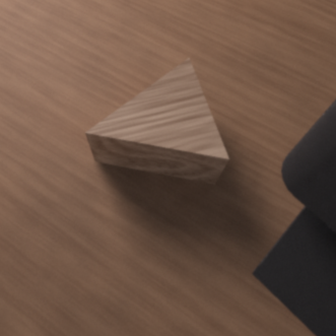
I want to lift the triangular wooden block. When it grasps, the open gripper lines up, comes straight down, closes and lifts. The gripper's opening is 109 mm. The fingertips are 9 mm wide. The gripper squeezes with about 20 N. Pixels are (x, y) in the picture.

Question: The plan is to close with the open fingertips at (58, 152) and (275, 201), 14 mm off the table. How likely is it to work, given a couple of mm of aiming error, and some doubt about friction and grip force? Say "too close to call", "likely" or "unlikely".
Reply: too close to call
